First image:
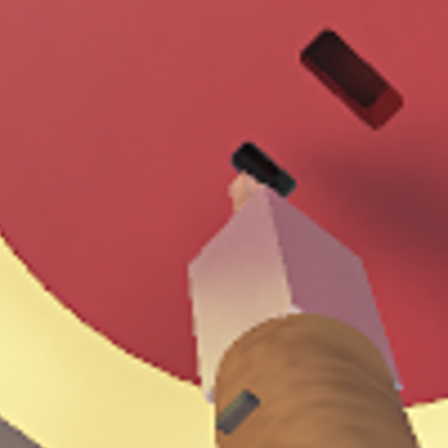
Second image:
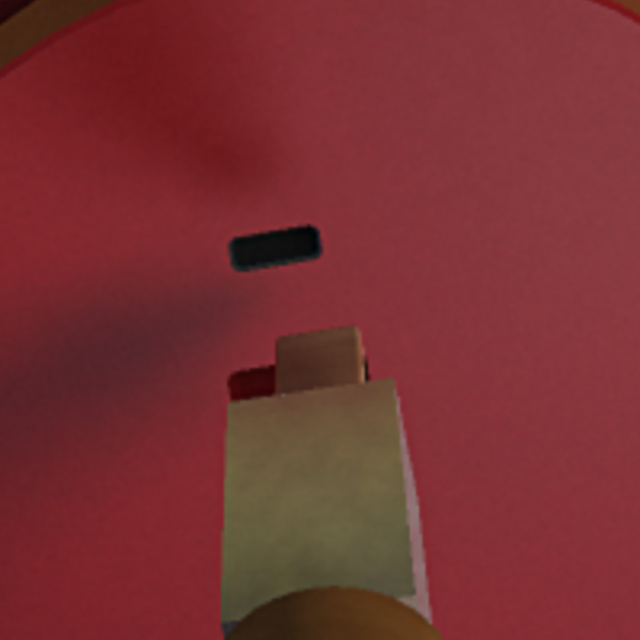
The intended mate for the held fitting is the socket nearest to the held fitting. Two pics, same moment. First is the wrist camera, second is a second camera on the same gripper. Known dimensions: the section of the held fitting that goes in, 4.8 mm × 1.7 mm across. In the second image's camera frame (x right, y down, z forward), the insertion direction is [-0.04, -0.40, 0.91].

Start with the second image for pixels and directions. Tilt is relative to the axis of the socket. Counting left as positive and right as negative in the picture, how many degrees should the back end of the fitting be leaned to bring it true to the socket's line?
-4°
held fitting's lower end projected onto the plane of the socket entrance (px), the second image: (300,248)
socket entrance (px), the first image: (263,172)
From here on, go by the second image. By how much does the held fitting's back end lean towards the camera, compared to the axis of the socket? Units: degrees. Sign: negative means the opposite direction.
3
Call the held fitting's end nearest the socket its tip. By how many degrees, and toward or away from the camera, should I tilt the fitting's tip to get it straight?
3 degrees, toward the camera.
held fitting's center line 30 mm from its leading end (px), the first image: (307,410)
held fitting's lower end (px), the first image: (260,198)
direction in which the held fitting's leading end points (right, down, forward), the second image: [0.04, -0.37, 0.93]
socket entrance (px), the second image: (275,248)
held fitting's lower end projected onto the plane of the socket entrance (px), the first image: (251,157)
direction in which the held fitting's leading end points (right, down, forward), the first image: [-0.17, -0.49, 0.86]
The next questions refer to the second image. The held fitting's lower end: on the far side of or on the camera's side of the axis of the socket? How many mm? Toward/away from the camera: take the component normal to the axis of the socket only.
far side, 0.3 mm
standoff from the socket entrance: 10.2 mm
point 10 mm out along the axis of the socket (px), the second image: (291,341)
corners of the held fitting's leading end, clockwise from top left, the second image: (274,336), (358,323), (363,349), (279,361)
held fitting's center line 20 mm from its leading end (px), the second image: (328,565)
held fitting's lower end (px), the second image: (318,342)
